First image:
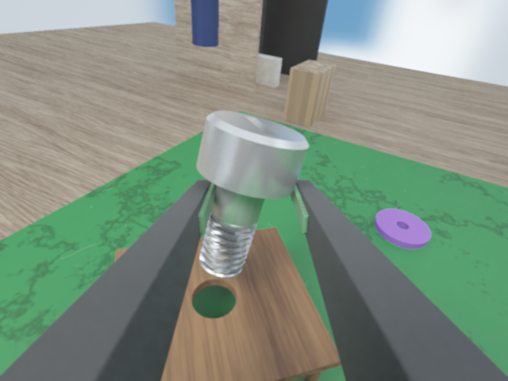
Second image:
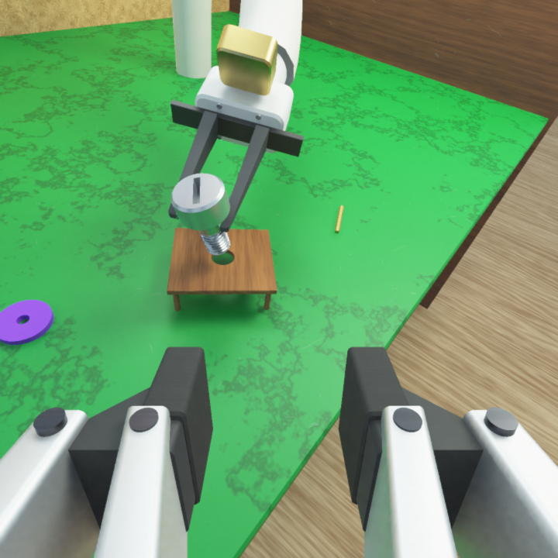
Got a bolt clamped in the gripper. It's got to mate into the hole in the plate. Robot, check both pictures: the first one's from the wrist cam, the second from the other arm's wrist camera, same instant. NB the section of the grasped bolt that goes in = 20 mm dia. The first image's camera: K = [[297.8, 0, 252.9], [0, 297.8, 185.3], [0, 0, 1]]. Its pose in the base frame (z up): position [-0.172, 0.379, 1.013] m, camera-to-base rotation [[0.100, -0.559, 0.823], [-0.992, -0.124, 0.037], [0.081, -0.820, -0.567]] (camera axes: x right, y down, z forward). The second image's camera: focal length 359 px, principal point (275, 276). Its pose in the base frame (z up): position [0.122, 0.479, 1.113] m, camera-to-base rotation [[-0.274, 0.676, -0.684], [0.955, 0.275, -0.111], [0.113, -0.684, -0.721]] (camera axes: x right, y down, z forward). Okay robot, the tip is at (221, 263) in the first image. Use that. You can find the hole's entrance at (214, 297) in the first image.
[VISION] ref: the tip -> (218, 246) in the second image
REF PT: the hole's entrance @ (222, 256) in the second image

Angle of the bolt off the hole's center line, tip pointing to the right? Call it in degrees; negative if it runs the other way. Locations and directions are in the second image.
14

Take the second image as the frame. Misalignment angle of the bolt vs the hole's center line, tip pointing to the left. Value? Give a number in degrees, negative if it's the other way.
-14

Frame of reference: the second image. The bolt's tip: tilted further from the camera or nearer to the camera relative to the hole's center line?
further

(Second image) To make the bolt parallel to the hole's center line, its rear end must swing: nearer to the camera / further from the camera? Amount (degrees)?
9° further

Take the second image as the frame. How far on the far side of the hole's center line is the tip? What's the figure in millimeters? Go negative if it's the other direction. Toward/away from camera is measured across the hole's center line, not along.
-4.8

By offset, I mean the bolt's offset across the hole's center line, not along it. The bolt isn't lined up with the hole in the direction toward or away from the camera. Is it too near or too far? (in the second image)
Too near

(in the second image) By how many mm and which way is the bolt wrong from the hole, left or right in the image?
3.6 mm left

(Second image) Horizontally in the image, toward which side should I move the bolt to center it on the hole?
The right.
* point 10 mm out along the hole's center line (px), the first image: (214, 283)
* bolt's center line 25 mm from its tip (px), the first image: (234, 214)
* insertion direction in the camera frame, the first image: [-0.08, 0.82, 0.57]
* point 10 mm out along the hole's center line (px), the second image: (223, 248)
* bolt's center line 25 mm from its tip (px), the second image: (210, 226)
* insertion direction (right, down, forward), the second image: [-0.11, 0.68, 0.72]
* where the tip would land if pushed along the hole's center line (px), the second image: (218, 260)
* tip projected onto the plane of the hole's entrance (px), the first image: (220, 287)

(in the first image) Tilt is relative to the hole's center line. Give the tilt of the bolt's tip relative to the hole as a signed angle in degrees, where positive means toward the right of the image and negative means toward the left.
-12°

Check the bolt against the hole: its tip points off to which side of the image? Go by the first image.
Left
